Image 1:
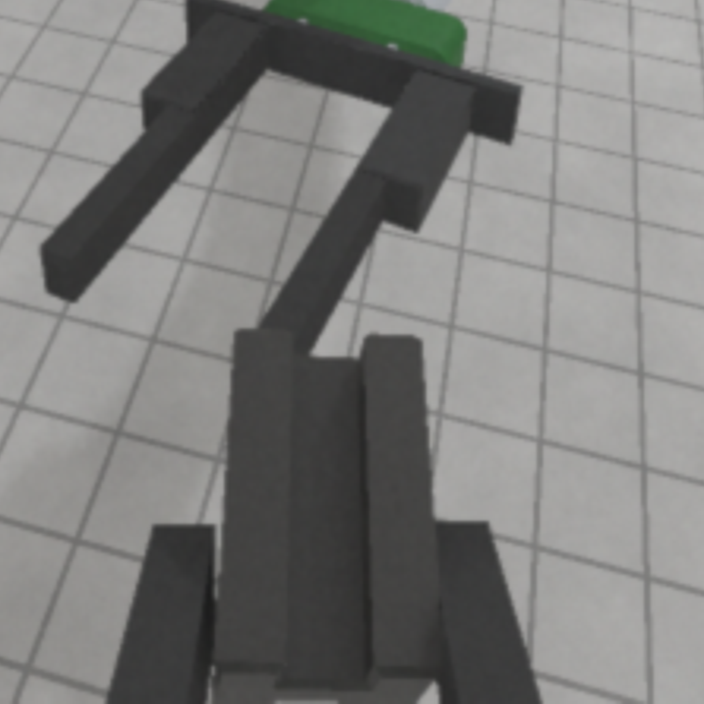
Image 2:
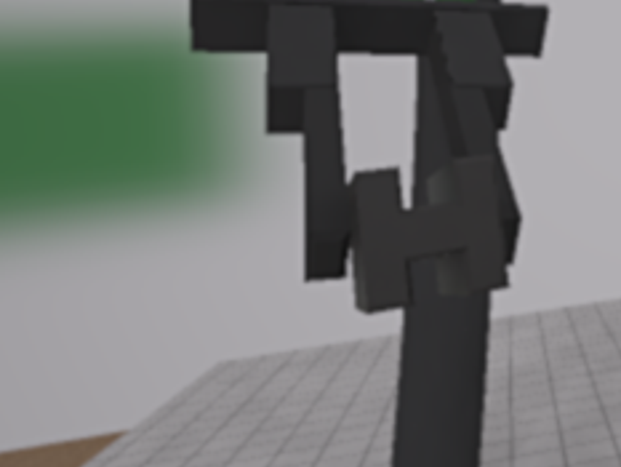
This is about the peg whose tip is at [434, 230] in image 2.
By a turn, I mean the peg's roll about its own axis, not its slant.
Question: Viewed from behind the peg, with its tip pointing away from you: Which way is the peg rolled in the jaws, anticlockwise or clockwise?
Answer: Clockwise
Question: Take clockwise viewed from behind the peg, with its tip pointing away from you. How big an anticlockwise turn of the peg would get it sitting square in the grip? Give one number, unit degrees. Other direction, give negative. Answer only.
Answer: 5
